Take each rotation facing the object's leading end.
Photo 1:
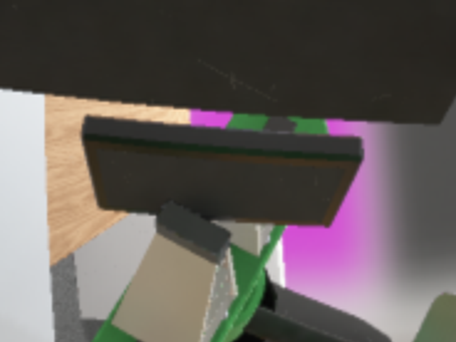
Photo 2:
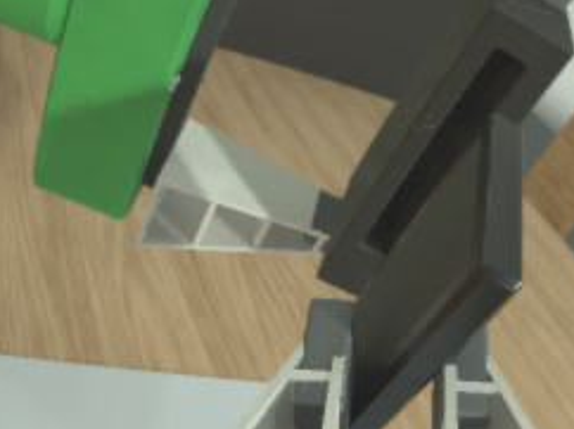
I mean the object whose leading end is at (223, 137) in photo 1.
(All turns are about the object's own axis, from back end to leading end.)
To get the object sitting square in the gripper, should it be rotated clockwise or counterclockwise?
clockwise
